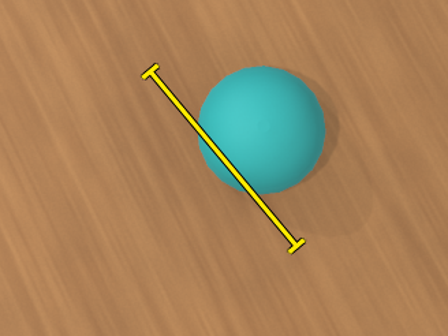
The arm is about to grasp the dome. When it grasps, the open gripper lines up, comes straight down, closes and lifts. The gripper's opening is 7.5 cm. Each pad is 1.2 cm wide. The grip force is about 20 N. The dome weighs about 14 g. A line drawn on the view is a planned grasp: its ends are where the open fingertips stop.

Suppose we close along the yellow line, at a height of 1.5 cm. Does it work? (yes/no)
no
